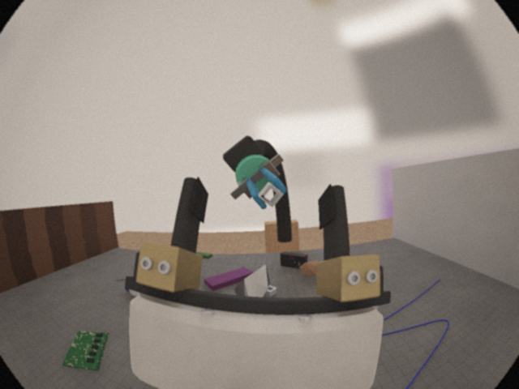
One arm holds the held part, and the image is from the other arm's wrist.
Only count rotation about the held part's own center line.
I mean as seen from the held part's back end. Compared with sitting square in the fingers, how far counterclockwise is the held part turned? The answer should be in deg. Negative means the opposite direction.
-13

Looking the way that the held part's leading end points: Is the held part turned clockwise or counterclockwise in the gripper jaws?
clockwise

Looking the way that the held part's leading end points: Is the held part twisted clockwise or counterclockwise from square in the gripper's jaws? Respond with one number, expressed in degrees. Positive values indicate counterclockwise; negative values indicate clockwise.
-13
